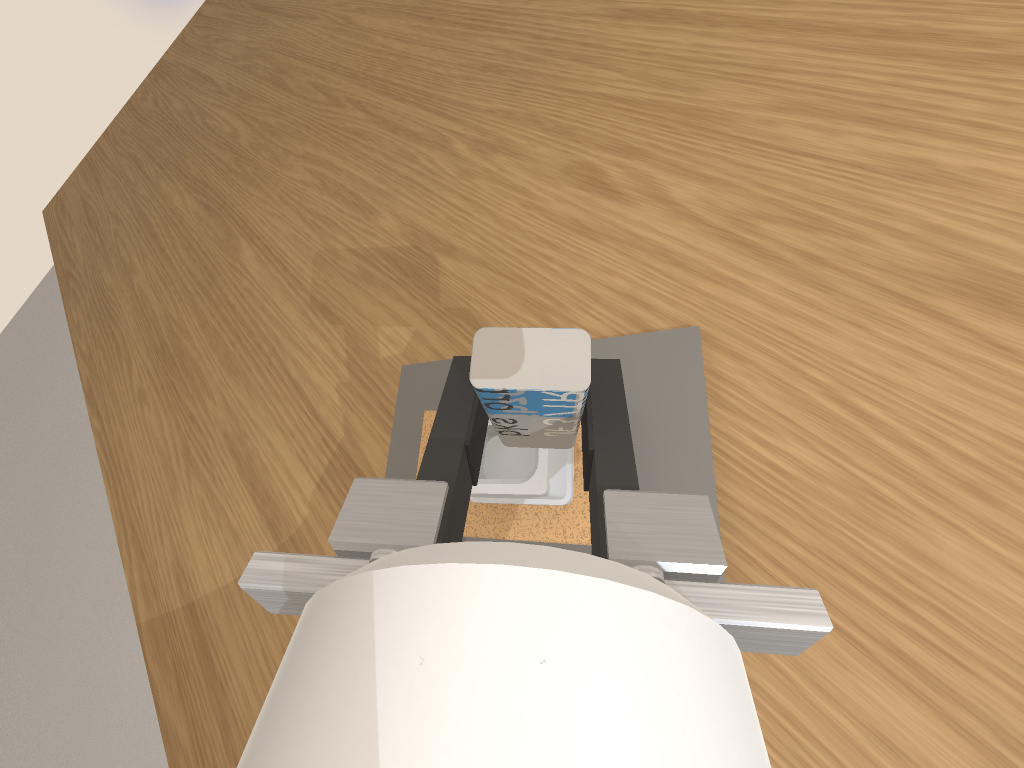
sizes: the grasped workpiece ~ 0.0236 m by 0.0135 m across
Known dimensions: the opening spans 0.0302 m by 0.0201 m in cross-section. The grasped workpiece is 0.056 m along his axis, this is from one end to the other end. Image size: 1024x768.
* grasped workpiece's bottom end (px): [538, 427]
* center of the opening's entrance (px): [495, 450]
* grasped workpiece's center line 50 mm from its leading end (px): [531, 369]
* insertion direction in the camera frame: [0.42, 0.32, 0.85]
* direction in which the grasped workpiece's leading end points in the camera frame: [0.08, 0.35, 0.93]
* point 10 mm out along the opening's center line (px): [482, 445]
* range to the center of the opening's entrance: 15.7 cm
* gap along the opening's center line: 14 mm
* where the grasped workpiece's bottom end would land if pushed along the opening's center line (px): [552, 436]
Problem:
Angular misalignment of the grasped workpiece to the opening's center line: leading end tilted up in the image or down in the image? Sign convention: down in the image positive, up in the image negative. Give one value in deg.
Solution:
9.2
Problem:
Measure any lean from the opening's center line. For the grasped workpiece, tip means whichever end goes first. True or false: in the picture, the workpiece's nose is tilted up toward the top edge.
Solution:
False
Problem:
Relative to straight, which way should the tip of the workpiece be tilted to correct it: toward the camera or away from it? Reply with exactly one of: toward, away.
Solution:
toward
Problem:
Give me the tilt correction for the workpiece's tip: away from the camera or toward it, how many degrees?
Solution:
Toward the camera, 18.1°
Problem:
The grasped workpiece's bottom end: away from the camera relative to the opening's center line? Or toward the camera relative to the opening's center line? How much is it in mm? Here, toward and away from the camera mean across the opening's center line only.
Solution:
toward, 18 mm
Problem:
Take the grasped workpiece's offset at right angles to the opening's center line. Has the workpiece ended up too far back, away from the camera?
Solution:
No
